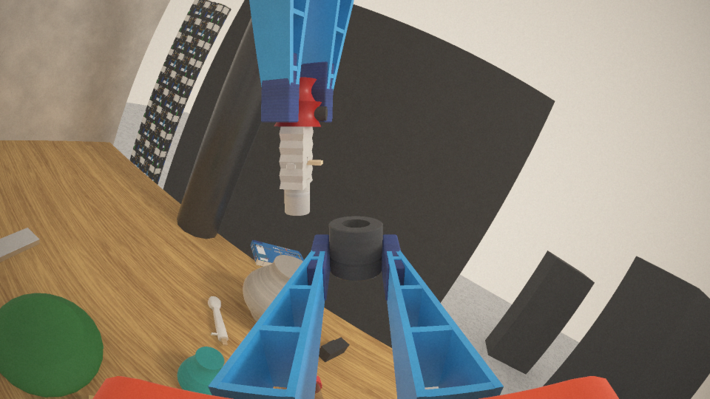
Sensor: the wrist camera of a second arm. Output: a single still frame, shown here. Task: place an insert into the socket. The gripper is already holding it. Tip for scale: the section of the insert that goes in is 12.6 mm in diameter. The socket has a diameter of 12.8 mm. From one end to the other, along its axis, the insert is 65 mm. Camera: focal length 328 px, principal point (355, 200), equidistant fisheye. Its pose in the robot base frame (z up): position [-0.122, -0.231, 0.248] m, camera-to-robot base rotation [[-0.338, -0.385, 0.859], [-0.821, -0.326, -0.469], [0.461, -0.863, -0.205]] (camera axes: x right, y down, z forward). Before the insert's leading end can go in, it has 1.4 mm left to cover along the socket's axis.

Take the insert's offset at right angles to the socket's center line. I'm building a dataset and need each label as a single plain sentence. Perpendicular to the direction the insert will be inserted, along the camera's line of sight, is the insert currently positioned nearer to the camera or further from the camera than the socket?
It is positioned further from the camera.
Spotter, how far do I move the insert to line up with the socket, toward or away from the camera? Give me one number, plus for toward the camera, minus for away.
+16.5 mm
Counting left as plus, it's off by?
27.7 mm
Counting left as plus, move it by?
-27.7 mm
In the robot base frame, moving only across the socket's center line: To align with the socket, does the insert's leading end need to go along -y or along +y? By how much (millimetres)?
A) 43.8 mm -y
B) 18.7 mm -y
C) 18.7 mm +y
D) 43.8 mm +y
B
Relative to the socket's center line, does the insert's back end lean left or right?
right
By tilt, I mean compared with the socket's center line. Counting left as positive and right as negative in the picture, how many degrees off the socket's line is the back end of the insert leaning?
-2°
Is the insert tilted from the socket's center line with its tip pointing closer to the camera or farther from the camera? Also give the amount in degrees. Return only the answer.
farther, 1°
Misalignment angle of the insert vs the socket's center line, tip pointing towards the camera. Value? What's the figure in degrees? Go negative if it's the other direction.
-1
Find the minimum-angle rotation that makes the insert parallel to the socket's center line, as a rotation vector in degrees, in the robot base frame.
[-2, 2, 0]
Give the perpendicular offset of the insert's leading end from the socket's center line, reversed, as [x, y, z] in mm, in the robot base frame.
[-22.6, -18.7, 13.5]
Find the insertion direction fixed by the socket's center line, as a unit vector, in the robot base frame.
[-0.18, -0.42, -0.89]
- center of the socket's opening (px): (355, 223)
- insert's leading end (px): (297, 212)
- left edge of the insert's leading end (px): (285, 212)
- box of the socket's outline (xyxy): [341, 219, 369, 227]
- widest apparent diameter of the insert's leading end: 24 px
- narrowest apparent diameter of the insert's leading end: 7 px
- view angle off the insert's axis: 74°
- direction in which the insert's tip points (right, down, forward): [-0.04, 0.97, 0.24]
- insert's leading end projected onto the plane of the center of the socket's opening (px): (297, 215)
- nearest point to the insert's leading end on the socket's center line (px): (355, 220)
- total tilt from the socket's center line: 2°
